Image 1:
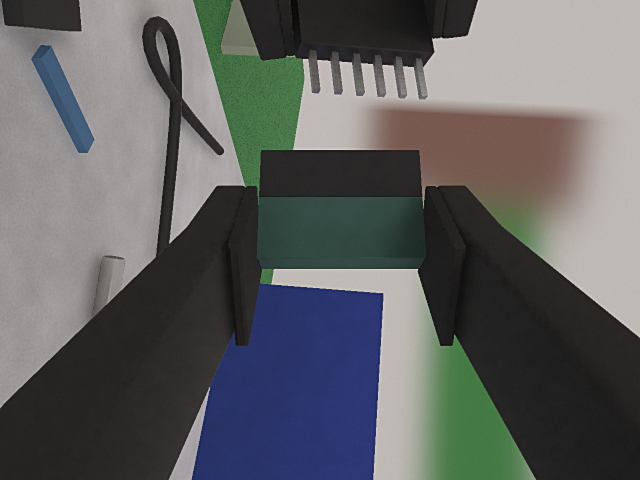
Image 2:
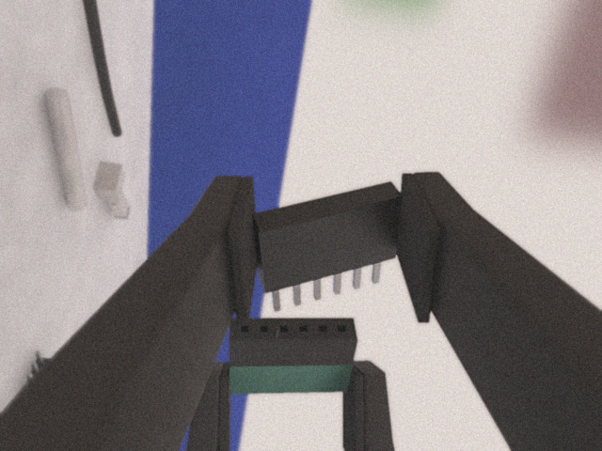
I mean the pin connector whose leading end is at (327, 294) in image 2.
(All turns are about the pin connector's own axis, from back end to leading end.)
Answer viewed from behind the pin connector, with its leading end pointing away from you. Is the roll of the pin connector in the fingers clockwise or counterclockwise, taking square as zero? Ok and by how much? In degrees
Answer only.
counterclockwise, 19°
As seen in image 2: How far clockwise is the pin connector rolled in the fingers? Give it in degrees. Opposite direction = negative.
-19
